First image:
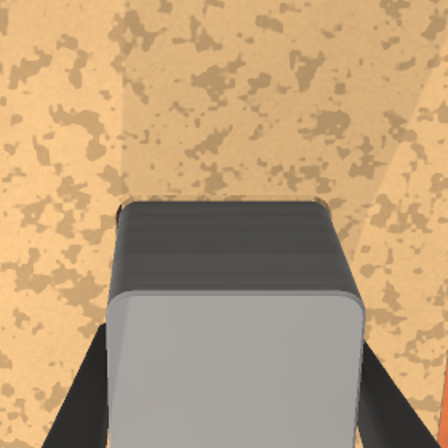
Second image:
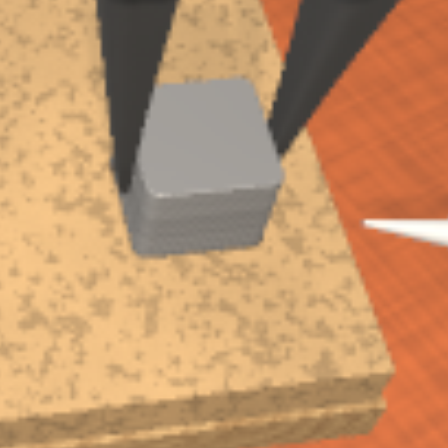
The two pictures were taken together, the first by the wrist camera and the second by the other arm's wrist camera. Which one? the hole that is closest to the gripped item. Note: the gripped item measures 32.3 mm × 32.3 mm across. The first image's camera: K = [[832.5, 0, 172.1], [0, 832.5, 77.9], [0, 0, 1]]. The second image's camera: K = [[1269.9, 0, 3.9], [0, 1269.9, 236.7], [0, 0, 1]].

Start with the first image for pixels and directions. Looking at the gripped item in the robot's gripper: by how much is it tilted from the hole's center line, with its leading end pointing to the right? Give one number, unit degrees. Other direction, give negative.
0
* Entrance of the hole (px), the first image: (222, 290)
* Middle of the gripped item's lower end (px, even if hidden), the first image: (222, 292)
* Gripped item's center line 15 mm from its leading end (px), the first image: (228, 351)
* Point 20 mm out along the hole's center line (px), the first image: (230, 372)
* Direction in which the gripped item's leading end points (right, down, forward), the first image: [0.00, -0.31, 0.95]
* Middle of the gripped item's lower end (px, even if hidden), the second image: (184, 198)
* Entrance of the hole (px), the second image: (184, 198)
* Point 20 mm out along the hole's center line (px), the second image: (197, 149)
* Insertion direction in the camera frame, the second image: [-0.04, 0.56, 0.83]
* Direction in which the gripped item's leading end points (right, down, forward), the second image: [-0.04, 0.56, 0.83]
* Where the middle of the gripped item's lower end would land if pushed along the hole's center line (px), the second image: (184, 199)
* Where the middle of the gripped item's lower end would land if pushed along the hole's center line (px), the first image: (222, 291)
